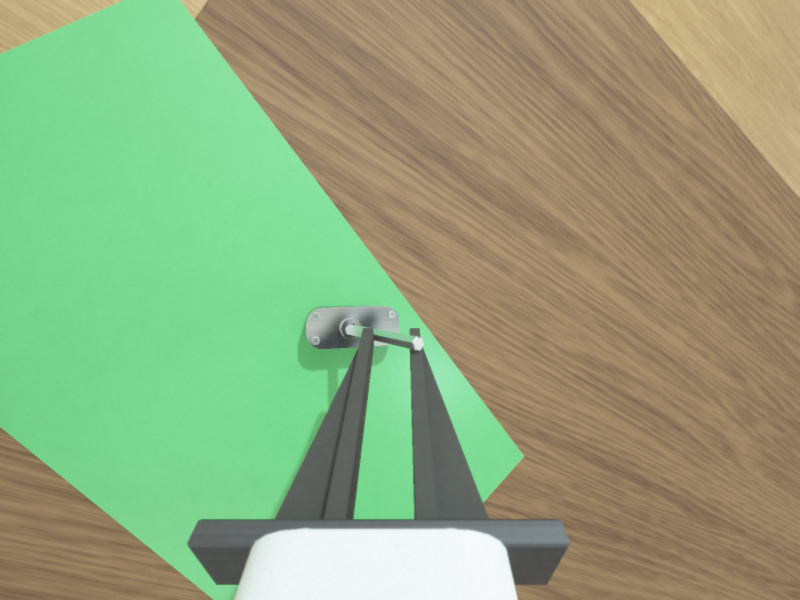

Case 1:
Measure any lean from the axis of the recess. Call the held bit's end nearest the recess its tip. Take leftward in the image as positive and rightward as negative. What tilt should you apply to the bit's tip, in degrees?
-19°

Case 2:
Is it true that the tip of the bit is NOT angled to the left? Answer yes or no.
no

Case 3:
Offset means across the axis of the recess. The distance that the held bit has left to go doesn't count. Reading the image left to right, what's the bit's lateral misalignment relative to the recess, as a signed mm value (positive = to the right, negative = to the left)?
-1 mm

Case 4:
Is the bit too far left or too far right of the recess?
left

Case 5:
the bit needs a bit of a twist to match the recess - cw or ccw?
ccw

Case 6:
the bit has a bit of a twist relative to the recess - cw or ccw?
cw

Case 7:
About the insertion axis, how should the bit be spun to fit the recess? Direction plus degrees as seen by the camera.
CCW 15°
